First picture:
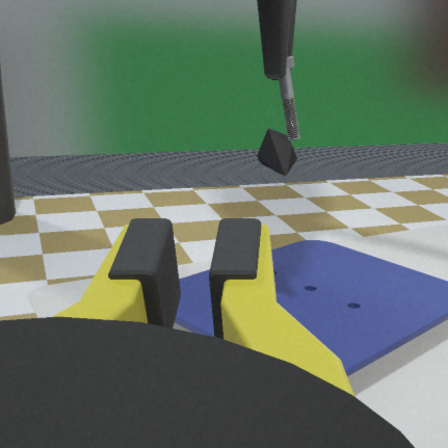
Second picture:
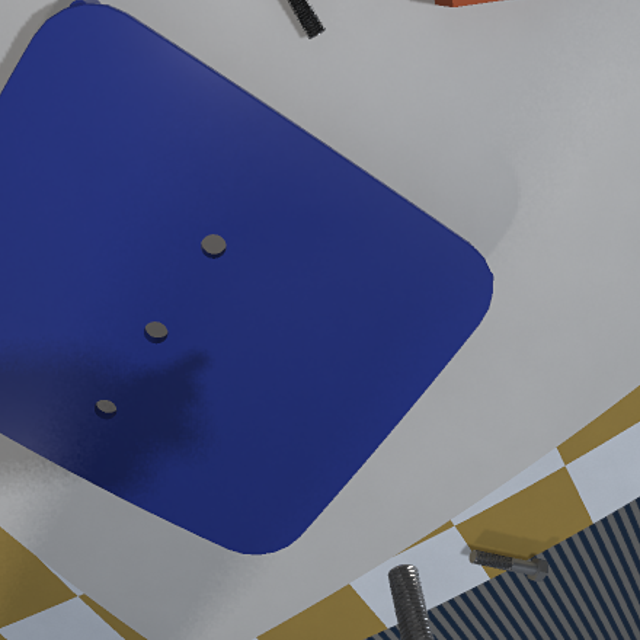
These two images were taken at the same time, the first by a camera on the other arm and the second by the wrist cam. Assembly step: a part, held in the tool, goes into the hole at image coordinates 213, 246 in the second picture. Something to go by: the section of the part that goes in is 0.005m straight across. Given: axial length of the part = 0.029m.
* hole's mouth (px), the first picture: [353, 305]
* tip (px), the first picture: [294, 138]
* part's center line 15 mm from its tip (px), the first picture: [287, 98]
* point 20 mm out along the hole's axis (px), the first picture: [357, 265]
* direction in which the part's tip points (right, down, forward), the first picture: [0.15, 0.92, 0.36]
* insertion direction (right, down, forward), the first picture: [-0.05, 0.93, 0.37]
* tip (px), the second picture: [402, 572]
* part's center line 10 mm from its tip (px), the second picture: [414, 623]
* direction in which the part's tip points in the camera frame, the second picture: [-0.12, -0.52, 0.85]
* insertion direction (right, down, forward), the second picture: [-0.11, -0.34, 0.94]
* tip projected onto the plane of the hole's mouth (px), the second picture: [342, 347]
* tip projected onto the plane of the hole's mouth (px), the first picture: [285, 329]
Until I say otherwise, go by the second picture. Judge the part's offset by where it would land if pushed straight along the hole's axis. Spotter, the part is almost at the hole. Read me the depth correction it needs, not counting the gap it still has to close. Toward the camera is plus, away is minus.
+30.0 mm
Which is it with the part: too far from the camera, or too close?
Too far from the camera, 30.0 mm.
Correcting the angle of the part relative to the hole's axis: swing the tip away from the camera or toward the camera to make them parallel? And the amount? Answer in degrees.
11 degrees away
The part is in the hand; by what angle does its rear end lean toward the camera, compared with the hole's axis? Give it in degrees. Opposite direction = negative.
-11
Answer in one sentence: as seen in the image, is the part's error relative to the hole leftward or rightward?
Its error is rightward.
